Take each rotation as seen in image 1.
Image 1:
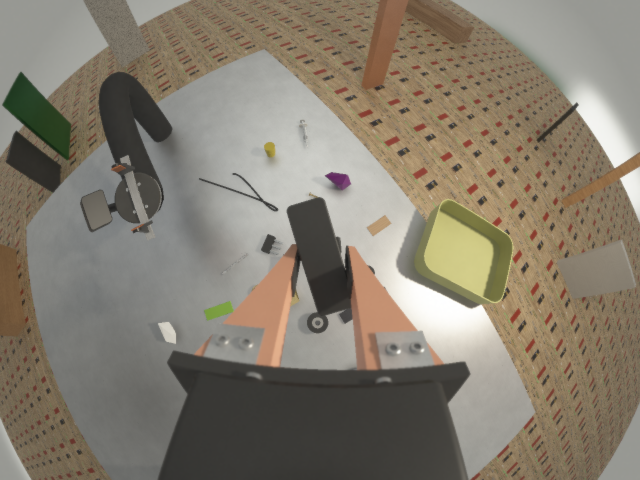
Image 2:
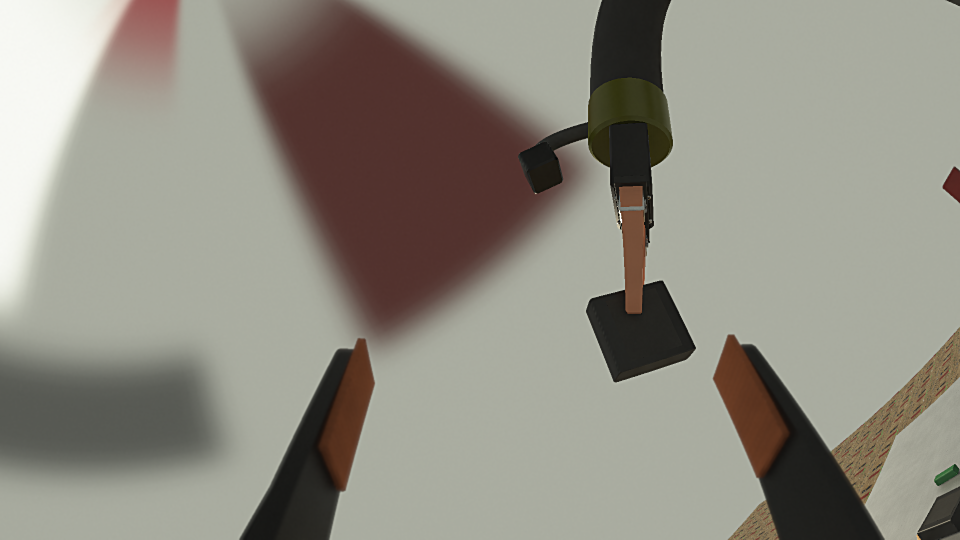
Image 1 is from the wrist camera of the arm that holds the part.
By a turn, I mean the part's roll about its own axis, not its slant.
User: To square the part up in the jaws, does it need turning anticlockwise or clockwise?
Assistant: Clockwise

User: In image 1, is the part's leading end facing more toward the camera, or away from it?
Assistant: Away
